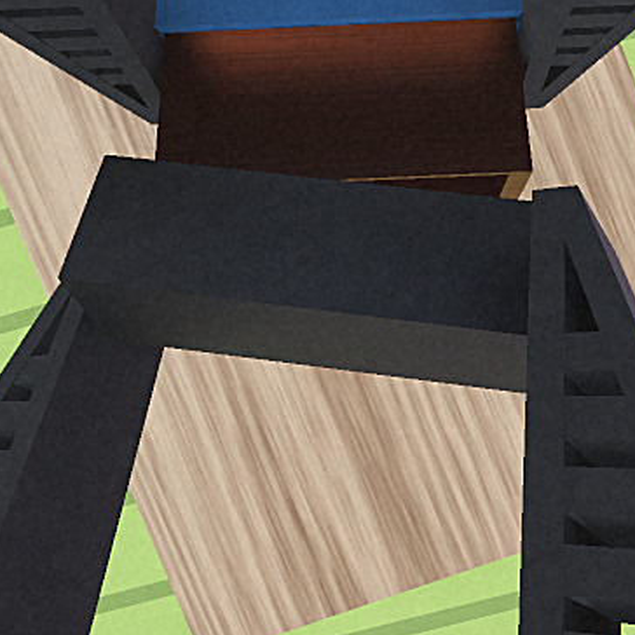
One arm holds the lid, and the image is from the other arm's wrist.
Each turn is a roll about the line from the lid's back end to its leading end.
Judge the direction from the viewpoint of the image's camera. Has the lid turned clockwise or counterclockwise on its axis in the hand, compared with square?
clockwise
